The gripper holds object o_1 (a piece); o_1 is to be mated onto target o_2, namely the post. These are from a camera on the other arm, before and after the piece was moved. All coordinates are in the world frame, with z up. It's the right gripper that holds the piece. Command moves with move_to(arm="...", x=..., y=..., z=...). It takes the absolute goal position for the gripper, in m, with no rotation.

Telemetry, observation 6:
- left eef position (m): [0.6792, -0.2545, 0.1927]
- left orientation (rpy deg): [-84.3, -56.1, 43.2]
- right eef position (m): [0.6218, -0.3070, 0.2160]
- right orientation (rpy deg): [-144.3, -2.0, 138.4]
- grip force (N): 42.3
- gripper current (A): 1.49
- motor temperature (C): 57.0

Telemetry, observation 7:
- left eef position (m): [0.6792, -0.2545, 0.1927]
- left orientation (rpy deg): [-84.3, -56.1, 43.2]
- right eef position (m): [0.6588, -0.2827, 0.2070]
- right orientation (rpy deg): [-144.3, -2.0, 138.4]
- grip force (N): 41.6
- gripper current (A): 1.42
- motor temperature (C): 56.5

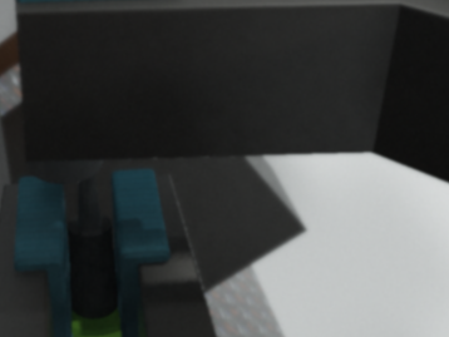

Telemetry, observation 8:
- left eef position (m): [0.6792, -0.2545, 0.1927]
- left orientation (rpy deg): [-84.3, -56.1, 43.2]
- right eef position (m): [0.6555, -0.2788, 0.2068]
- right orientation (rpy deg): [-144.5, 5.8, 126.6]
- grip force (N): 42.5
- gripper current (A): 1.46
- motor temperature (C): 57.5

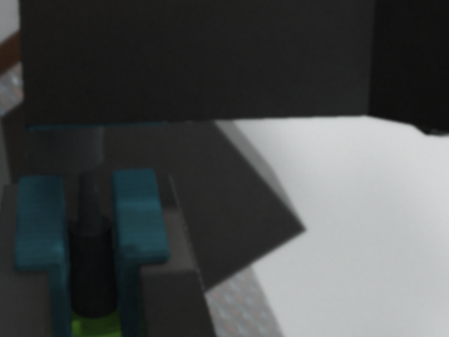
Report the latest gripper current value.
1.46 A
